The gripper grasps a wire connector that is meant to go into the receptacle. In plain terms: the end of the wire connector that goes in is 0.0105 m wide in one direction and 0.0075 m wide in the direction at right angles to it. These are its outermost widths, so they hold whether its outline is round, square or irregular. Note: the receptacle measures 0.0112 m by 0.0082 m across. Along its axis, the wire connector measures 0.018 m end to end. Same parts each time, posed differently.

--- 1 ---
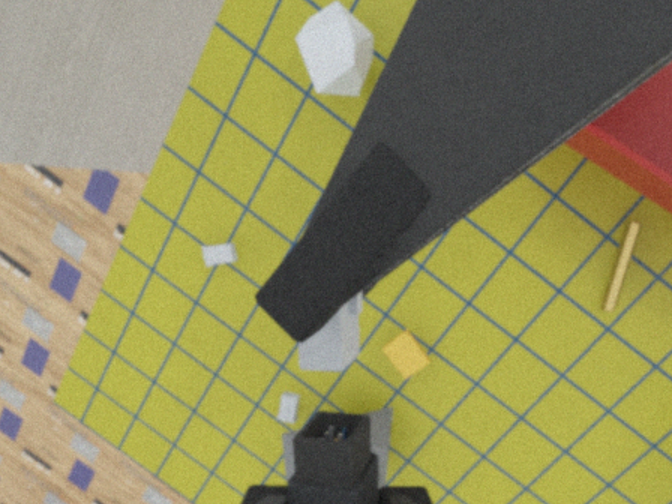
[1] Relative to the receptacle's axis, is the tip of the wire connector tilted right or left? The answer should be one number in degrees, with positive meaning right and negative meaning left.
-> 0
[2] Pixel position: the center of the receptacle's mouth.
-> (333, 425)
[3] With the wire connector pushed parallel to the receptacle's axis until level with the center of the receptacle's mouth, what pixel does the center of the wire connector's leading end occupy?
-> (333, 425)

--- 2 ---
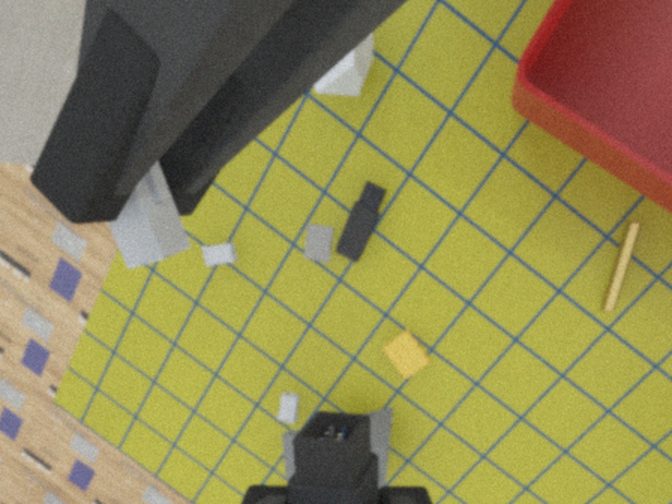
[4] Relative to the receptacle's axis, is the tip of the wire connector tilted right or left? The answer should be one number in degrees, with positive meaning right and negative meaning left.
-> 14
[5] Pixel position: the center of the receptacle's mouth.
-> (333, 425)
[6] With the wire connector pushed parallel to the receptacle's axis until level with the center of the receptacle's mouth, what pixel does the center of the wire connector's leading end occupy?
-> (184, 408)

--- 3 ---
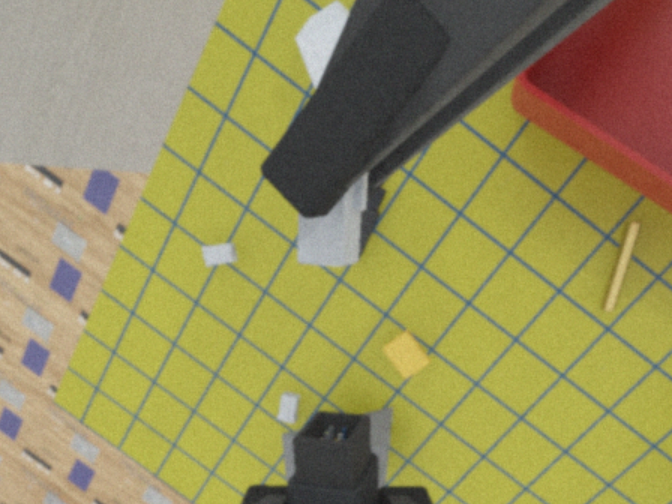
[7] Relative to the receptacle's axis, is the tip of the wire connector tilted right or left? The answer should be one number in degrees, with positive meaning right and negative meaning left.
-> -4
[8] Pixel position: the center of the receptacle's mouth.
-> (333, 425)
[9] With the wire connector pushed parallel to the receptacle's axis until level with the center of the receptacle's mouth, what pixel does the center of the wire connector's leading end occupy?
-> (335, 420)

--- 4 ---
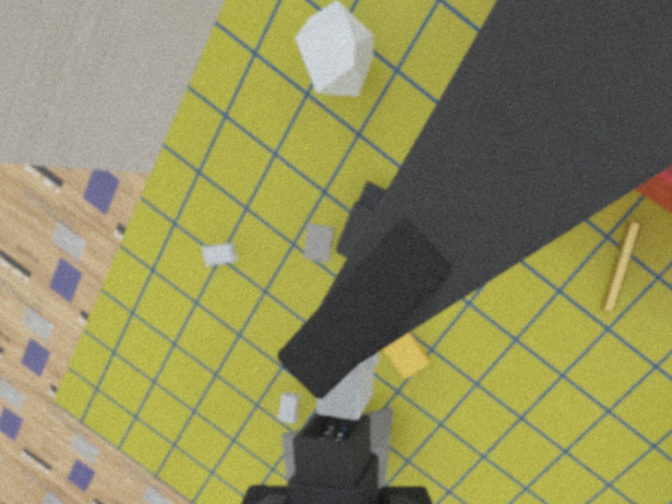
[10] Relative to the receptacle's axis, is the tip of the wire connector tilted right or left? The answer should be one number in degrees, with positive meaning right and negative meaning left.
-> -2
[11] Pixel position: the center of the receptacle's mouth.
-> (333, 425)
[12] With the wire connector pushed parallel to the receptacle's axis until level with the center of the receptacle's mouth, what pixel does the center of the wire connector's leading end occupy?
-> (346, 422)

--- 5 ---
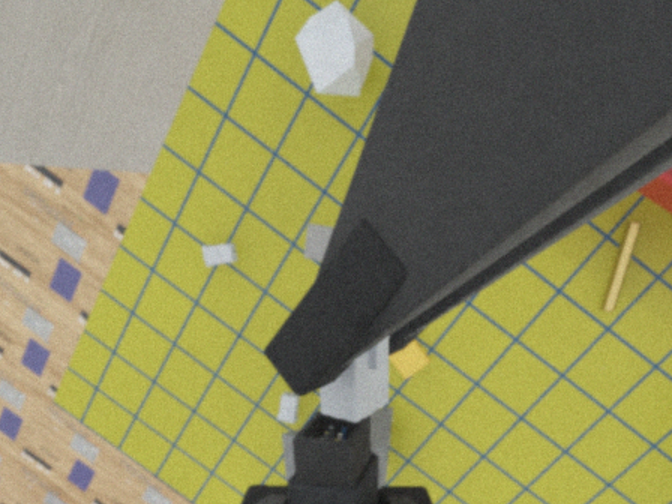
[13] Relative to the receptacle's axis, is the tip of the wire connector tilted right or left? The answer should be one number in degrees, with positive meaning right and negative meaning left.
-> 0
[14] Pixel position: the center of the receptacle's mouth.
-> (333, 425)
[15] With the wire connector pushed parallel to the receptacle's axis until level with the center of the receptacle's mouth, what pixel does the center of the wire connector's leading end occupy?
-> (356, 428)

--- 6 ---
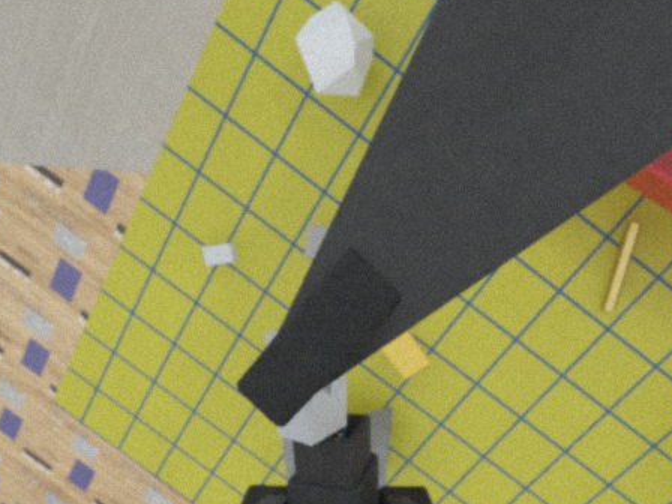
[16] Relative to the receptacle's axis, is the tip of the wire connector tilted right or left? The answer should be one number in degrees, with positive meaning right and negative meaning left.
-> -1
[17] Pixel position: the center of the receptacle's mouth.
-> (333, 425)
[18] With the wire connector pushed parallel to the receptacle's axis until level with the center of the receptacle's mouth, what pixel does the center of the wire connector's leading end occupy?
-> (313, 432)
